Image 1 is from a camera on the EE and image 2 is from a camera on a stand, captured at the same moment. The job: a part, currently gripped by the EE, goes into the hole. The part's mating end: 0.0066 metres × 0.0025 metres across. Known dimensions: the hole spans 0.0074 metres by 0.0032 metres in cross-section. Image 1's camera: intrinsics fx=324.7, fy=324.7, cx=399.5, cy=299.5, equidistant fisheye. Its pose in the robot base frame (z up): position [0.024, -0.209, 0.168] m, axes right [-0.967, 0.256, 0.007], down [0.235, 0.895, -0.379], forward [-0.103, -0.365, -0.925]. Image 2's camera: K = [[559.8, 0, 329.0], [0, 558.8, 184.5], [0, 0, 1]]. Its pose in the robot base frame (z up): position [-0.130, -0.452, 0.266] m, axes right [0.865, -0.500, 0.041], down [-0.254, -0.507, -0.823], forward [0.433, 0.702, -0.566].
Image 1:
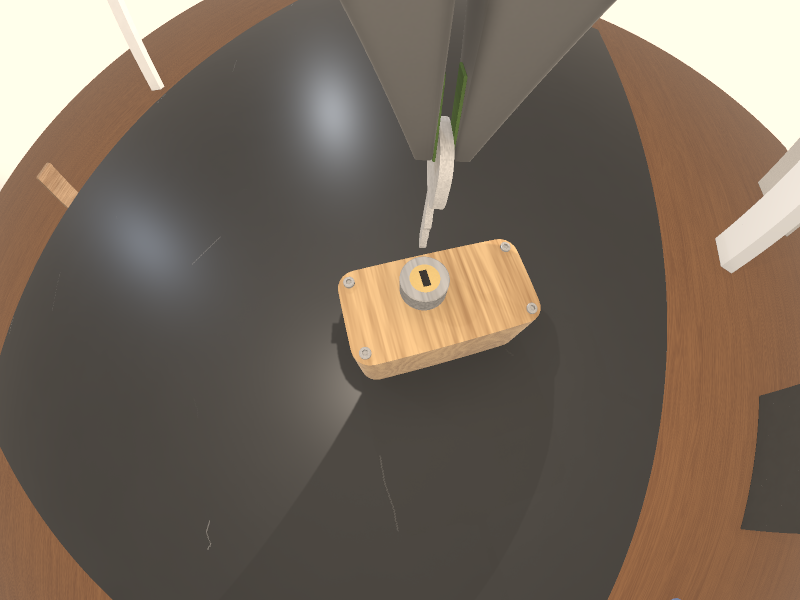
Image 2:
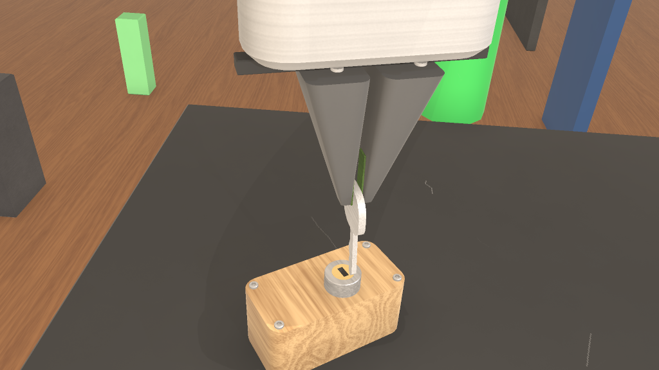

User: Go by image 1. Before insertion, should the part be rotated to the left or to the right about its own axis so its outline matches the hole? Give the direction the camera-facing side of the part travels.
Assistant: Right

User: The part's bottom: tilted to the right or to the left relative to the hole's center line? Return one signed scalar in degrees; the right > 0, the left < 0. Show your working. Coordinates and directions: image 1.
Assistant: Bottom at [422, 245]
50 mm back along its center line: [441, 149]
If it were straight, that would be at [433, 150]
The difference has a component of 7.3 px to the right
At about 3.66 px/mm, that's 7.3 / 3.66 = 2.0 mm
Its back end leans asin(2.0 / 50) = 2° that way, so its bottom points to the left
Final answer: -2

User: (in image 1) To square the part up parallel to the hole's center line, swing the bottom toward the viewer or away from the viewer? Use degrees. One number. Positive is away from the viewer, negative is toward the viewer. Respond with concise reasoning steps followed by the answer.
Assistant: Bottom at [422, 245]
50 mm back along its center line: [441, 149]
If it were straight, that would be at [433, 150]
The difference has a component of 2.4 px away from the viewer
At about 2.31 px/mm, that's 2.4 / 2.31 = 1.0 mm
Its back end leans asin(1.0 / 50) = 1° that way, so its bottom points toward the viewer
Final answer: 1

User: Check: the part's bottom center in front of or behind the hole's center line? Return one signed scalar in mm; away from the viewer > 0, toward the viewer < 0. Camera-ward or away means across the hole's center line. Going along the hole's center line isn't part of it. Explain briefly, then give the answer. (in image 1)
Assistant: Image 1: bottom at [422, 245], hole at [424, 278]
Image 2: bottom at [351, 273], hole at [343, 271]
Let g be the gap along the axis, d the offset away from image 1's camera, and s the offset to the right in image 1
s ≈ -3.1 mm
In image 1 it looks 12.6 mm out along the axis: 0.45 g + 0.89 d + 0.02 s = 12.6
In image 2 it looks -0.5 mm out along the axis: 0.73 g - 0.67 d - 0.12 s = -0.5
Solving: g = 8.1 mm, d = 10.1 mm
Final answer: 10.1

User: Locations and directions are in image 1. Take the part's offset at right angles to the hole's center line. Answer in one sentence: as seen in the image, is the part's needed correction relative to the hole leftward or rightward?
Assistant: Its needed correction is rightward.
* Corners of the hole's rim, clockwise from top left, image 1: [418, 271], [426, 269], [431, 285], [423, 287]
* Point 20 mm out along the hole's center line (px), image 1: [429, 253]
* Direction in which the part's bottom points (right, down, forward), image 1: [-0.05, 0.39, 0.92]
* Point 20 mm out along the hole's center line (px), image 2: [345, 244]
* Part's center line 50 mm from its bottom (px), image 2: [354, 199]
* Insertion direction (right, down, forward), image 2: [-0.04, 0.82, 0.57]
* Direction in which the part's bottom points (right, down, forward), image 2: [0.00, 0.81, 0.59]
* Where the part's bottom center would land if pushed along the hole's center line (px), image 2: [350, 284]
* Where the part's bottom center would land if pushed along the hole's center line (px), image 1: [420, 255]

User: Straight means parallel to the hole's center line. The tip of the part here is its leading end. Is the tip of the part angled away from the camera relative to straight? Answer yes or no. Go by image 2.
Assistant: yes

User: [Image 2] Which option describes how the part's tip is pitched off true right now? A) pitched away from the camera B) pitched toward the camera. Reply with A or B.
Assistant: A
